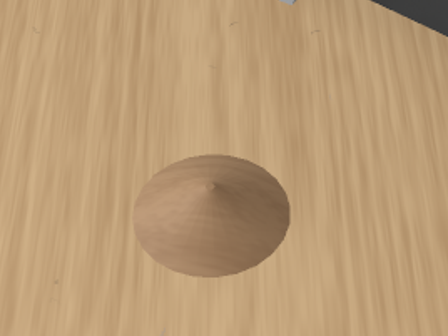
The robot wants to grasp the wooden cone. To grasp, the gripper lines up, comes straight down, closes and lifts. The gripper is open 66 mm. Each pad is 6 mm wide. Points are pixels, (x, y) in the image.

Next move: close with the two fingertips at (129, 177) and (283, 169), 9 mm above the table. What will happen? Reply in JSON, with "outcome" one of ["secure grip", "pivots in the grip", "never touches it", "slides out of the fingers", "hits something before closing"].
{"outcome": "slides out of the fingers"}
